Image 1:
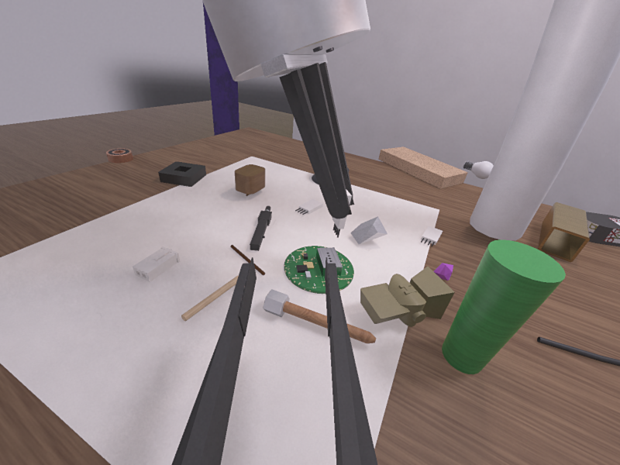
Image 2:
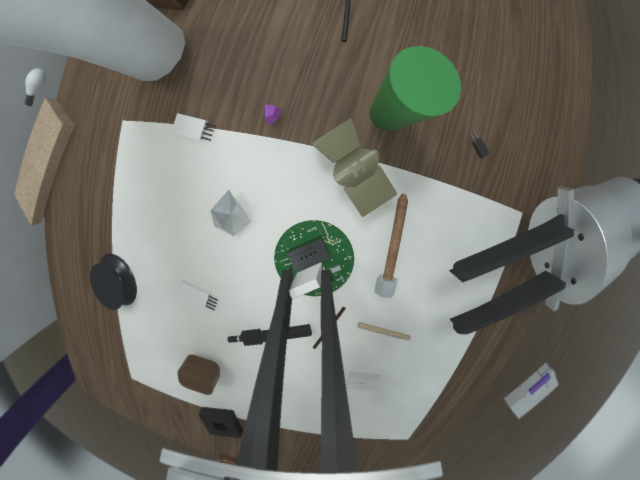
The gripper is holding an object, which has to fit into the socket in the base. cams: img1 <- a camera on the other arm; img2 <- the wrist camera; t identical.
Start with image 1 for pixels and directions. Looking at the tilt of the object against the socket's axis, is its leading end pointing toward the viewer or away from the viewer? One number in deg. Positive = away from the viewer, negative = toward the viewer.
-4

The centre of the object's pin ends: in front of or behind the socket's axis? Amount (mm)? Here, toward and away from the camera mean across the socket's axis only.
4 mm in front

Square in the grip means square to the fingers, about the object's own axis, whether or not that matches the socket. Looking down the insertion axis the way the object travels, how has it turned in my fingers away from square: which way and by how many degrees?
Counterclockwise, 26 degrees

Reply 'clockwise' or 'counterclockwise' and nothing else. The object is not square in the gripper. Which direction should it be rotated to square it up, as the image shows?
clockwise

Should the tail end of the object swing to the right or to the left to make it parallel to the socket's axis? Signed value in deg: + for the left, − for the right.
3
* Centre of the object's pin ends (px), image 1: [335, 233]
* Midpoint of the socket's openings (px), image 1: [329, 257]
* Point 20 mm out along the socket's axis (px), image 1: [332, 237]
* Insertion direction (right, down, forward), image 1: [-0.10, 0.83, 0.55]
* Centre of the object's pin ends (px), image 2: [312, 266]
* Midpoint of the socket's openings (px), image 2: [308, 255]
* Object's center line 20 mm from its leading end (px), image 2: [308, 278]
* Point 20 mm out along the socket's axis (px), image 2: [306, 265]
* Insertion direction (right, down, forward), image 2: [0.00, -0.26, 0.97]
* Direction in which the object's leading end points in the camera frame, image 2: [0.08, -0.22, 0.97]
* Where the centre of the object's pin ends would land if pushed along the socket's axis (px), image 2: [314, 252]
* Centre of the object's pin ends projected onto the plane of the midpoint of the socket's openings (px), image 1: [330, 260]

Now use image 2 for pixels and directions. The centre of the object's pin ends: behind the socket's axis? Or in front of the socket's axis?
In front
